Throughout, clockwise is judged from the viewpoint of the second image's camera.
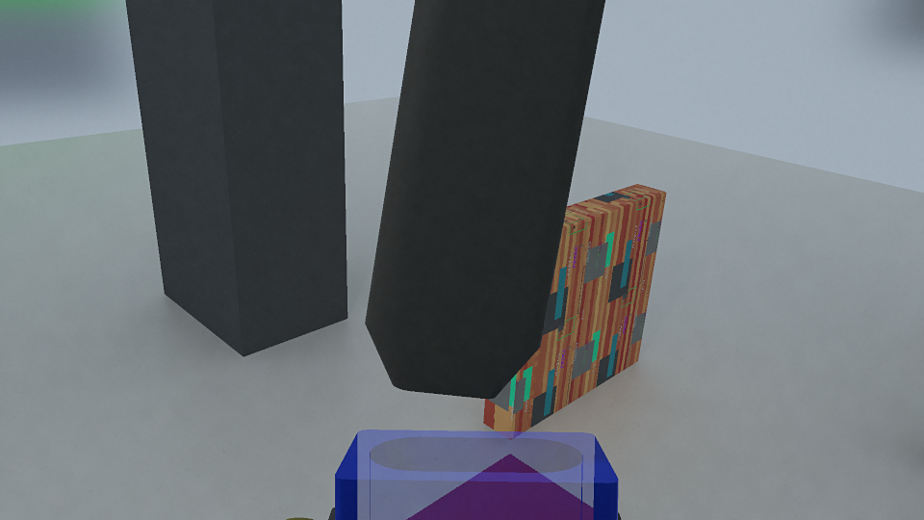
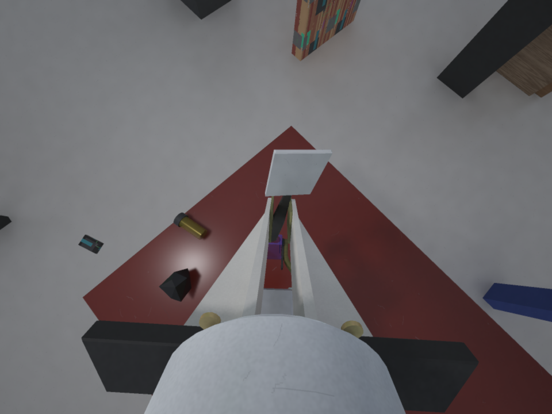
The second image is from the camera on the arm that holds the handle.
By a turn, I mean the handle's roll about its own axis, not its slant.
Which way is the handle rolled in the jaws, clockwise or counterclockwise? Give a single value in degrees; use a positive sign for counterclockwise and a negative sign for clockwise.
11.9

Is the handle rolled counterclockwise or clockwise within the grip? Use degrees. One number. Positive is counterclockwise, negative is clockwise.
11.9
